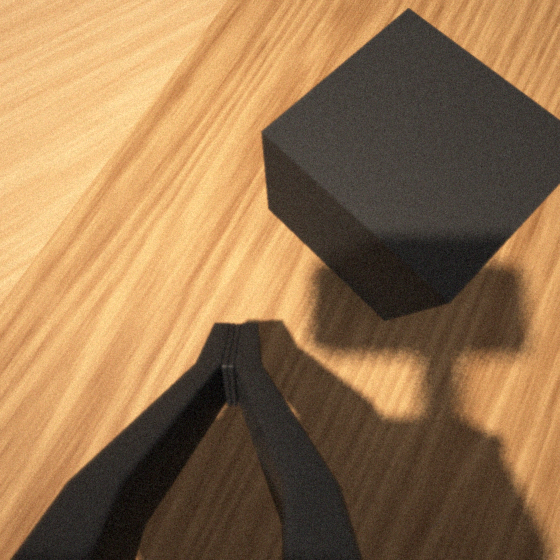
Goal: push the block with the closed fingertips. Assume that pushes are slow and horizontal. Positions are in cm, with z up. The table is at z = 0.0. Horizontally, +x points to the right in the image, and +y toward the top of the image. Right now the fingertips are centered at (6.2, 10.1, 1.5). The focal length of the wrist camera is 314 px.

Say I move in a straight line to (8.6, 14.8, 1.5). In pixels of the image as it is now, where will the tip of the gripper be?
(311, 201)

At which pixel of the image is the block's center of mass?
(395, 184)

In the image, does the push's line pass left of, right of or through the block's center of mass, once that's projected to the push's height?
Left of it

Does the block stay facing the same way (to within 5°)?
No
